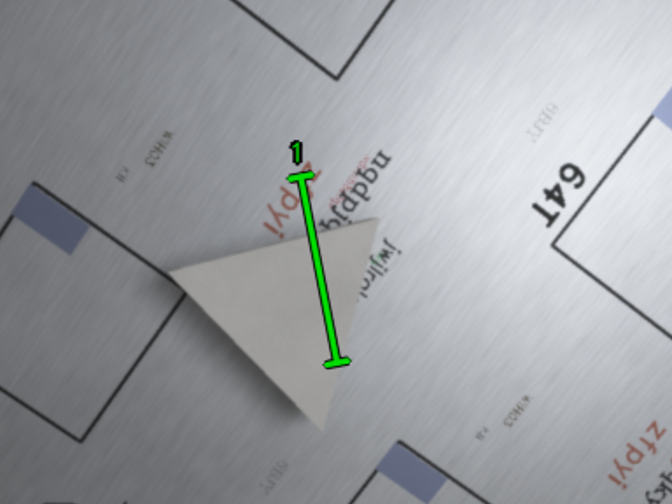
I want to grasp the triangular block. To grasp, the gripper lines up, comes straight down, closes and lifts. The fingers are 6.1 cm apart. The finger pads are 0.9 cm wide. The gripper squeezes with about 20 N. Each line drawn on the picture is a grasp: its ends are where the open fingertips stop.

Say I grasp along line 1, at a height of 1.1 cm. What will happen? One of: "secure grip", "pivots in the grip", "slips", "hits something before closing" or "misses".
hits something before closing
